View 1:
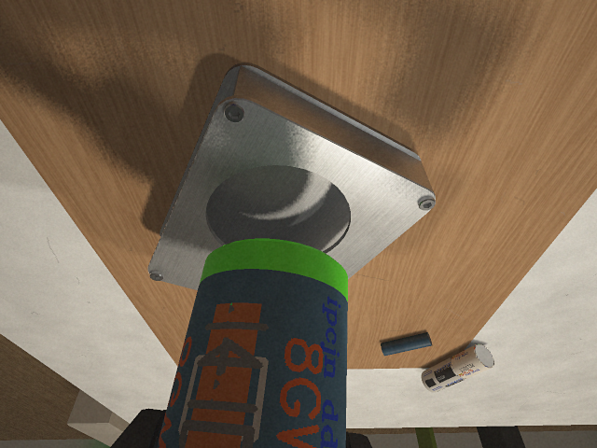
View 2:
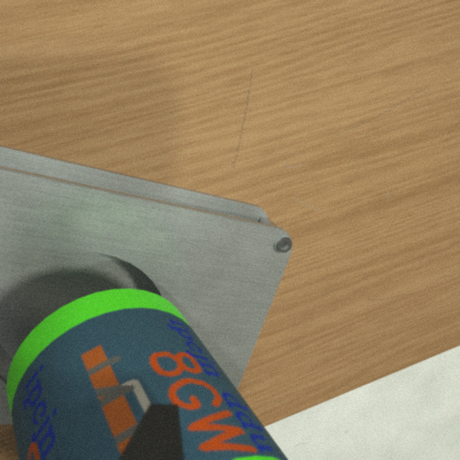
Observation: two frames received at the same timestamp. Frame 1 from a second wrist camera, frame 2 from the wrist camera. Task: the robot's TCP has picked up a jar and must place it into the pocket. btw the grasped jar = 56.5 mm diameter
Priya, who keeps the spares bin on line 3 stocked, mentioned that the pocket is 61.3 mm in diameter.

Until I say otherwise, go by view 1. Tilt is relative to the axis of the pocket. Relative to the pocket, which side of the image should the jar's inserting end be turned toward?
Left
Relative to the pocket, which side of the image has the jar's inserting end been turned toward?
Right
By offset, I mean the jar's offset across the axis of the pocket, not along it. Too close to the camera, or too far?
Too far.
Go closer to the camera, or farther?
Closer.
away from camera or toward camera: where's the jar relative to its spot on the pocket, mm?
away from camera, 6.7 mm
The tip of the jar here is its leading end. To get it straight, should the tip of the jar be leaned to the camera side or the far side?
Lean it 10° to the far side.
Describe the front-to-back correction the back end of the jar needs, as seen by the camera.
Leaning toward the camera
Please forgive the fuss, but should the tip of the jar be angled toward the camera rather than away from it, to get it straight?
No
